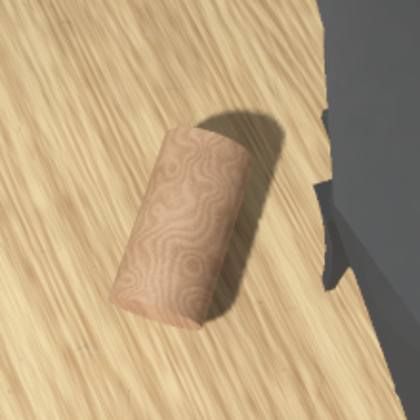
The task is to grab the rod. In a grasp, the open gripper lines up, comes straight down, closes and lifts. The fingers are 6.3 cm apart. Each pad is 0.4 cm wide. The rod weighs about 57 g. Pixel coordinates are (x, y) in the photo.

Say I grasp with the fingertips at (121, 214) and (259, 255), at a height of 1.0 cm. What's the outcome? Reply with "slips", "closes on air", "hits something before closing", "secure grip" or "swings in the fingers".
secure grip
